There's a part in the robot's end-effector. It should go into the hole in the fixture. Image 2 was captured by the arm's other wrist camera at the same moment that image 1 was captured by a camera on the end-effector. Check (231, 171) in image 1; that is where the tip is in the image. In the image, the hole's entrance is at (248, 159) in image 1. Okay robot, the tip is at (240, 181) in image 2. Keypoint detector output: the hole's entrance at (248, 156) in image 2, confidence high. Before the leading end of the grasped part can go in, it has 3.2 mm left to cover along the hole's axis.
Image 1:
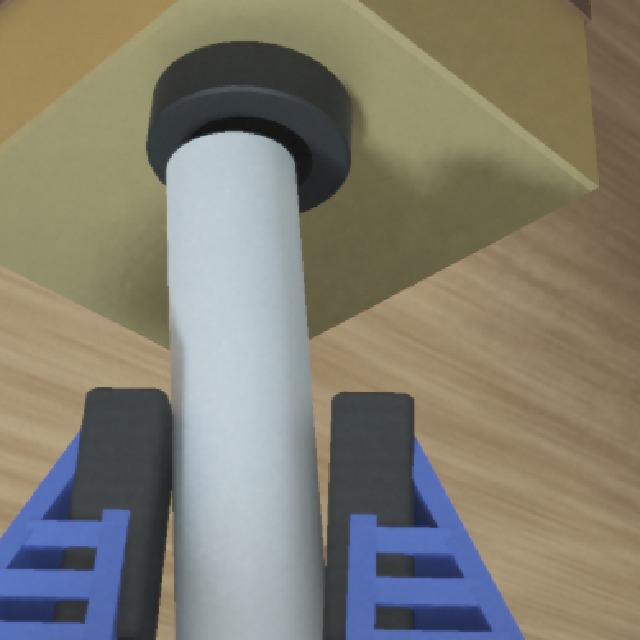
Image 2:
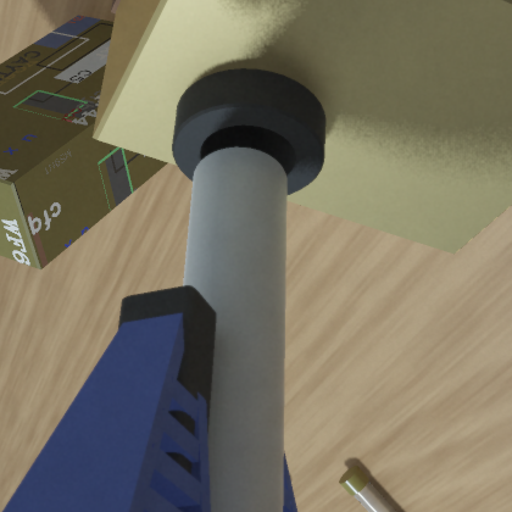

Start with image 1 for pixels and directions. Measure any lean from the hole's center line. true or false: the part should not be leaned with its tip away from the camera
false
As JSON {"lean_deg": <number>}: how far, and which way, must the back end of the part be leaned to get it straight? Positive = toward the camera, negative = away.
{"lean_deg": 4}
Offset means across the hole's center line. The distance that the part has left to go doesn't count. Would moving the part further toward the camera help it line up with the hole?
No
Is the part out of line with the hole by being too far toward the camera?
Yes
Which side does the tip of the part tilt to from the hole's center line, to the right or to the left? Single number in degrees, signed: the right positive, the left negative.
-7
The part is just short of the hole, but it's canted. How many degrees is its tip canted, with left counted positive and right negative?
+7°
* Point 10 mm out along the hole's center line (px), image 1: (242, 228)
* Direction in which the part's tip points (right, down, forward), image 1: [-0.08, -0.87, 0.49]
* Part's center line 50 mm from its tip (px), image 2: (224, 472)
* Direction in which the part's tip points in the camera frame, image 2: [0.01, -0.78, 0.63]
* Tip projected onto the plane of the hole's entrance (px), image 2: (241, 164)
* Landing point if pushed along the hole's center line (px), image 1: (233, 149)
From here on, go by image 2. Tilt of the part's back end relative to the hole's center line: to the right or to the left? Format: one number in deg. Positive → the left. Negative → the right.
-1
